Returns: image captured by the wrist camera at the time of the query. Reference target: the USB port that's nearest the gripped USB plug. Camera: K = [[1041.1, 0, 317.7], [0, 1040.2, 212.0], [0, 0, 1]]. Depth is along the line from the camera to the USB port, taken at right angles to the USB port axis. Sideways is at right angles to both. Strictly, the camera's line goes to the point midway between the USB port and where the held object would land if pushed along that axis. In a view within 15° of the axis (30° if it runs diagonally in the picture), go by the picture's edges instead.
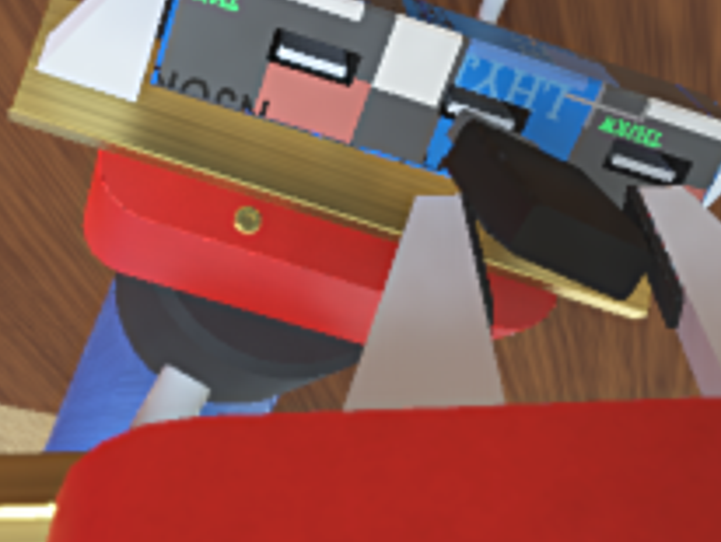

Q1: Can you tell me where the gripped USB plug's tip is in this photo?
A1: (490, 138)

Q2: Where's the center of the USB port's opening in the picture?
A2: (484, 112)

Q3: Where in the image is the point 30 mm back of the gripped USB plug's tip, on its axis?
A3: (558, 224)

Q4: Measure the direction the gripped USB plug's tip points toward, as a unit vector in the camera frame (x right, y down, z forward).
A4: [-0.10, -0.38, 0.92]

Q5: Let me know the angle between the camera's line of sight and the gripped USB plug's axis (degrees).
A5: 24°

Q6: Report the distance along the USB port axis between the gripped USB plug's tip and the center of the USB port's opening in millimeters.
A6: 4.8 mm

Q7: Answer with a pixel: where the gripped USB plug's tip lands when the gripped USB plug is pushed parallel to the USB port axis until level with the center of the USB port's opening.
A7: (485, 126)

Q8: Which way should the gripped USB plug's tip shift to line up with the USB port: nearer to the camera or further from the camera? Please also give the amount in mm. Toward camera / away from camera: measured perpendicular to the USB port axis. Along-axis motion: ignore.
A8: Nearer, 1.9 mm

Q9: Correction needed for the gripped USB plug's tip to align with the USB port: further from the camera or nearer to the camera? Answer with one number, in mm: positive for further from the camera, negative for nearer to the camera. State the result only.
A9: -1.9

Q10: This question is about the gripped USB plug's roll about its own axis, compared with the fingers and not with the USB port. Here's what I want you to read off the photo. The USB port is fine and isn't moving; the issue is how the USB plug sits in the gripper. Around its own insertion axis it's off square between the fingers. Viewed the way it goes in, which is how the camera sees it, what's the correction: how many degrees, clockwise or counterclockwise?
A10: 29 degrees counterclockwise

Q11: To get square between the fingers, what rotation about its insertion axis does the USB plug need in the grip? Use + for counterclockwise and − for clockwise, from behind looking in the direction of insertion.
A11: 29°

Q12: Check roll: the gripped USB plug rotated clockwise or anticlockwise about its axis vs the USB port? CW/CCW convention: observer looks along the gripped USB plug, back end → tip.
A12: Clockwise
